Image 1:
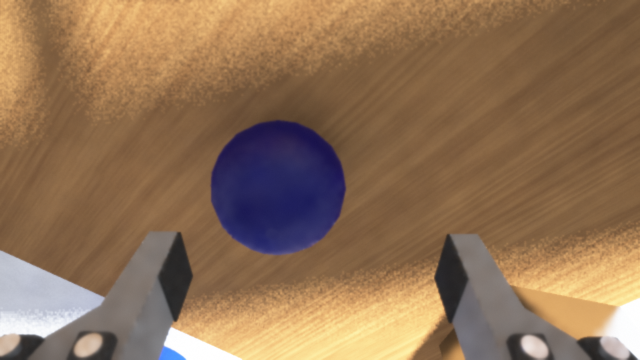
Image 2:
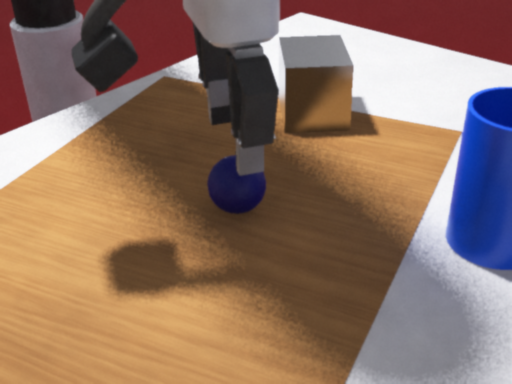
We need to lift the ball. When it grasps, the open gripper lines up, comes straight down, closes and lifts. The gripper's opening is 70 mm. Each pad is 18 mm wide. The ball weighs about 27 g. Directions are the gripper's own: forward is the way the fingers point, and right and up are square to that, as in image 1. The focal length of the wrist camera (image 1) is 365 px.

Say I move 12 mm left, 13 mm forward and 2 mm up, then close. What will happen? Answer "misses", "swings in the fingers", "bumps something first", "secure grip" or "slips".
slips

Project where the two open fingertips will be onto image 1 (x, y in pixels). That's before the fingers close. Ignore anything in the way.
(158, 219) and (389, 221)

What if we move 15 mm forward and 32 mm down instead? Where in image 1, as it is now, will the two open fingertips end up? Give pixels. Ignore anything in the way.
(217, 285) and (410, 287)

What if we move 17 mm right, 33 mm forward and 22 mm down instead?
(266, 231) and (447, 232)

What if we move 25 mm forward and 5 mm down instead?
(212, 210) and (416, 212)

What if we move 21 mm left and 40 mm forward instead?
(160, 172) and (352, 174)

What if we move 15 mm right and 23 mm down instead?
(250, 305) and (472, 306)

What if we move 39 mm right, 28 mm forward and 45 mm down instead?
(324, 281) and (493, 282)
